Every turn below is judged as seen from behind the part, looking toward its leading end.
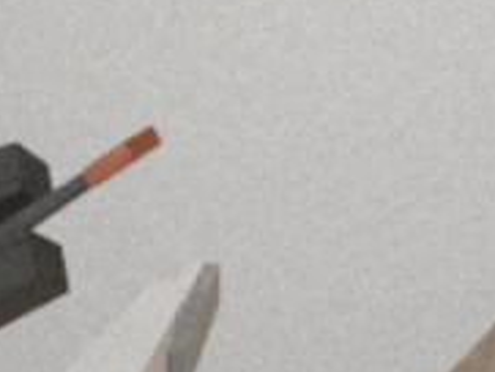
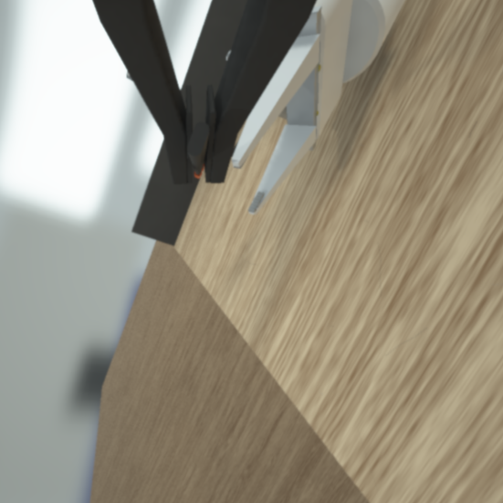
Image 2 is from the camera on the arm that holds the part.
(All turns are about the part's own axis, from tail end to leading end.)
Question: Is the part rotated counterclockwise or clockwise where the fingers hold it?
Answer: clockwise

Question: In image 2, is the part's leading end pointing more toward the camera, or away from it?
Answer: away
